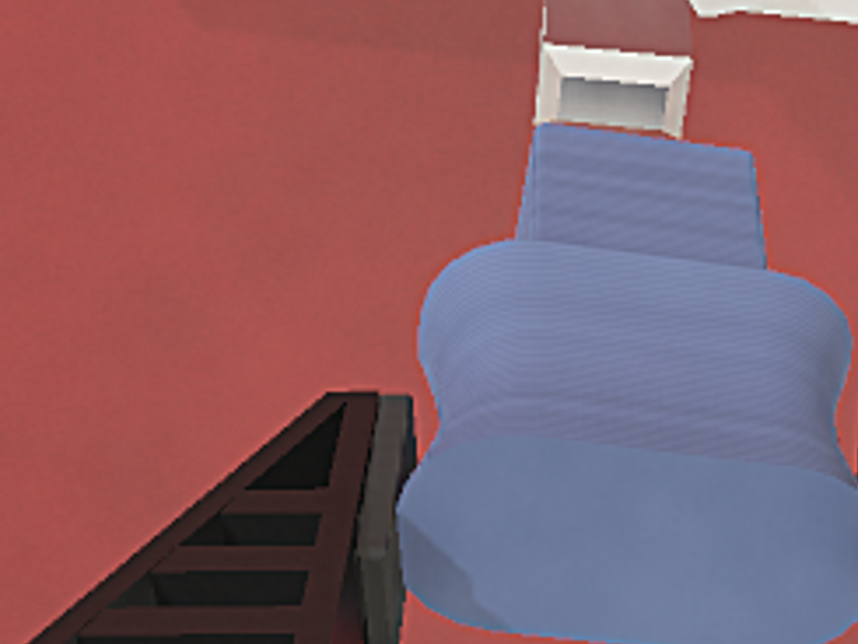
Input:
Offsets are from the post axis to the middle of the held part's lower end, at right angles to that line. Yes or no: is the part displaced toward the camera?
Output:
No
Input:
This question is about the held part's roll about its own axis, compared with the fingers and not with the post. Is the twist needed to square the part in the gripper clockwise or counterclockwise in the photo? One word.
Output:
counterclockwise
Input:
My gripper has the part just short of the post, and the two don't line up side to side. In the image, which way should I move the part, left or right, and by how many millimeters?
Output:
Left, 1.9 mm
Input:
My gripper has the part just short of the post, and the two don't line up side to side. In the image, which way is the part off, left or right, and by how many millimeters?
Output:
Right, 1.9 mm
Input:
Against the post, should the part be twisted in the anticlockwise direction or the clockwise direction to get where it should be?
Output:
anticlockwise
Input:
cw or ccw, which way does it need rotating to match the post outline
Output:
ccw
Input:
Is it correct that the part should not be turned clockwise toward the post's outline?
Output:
Yes
